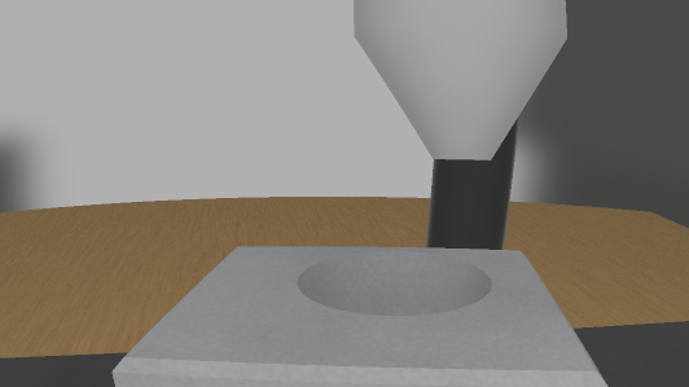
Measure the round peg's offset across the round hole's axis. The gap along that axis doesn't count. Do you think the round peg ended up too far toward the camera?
Yes
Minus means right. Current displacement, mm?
-9.9 mm
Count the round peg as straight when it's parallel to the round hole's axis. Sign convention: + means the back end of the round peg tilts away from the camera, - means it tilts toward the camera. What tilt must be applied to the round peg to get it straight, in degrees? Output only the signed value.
-7
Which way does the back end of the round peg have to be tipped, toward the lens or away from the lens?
Toward the lens
